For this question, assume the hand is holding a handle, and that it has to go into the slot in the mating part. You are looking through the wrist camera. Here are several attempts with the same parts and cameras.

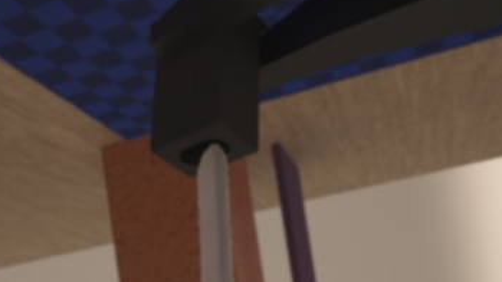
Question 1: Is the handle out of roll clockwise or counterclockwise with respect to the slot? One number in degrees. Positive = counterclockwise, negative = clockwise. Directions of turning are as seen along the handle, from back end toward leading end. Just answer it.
22
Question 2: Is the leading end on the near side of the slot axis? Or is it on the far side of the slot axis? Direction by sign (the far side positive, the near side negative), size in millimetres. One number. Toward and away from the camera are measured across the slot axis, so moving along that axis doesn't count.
-1.5
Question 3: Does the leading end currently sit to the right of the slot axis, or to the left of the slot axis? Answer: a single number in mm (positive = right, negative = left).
1.8
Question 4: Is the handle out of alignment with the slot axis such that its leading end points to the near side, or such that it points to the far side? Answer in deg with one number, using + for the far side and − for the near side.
4

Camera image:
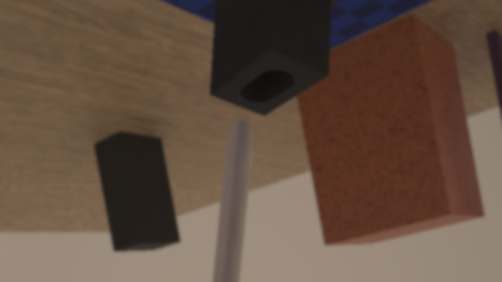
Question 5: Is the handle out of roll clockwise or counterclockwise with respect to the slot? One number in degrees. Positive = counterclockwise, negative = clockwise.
15
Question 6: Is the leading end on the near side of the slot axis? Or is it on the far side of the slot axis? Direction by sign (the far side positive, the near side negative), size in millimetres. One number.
0.2
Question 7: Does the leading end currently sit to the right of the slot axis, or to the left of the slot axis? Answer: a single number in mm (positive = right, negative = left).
-5.2
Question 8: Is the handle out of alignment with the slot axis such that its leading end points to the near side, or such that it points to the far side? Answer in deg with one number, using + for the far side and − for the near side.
-11
